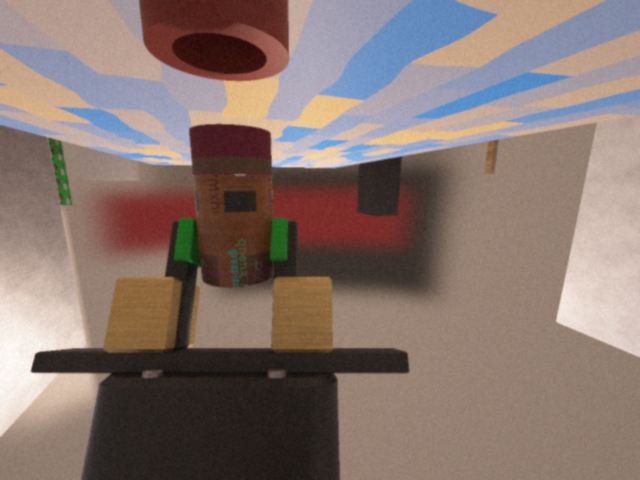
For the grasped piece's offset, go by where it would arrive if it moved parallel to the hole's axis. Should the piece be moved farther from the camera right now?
No

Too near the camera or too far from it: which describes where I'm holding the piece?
Too far from it.

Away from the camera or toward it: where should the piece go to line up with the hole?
Toward it

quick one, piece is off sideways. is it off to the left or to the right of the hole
to the right
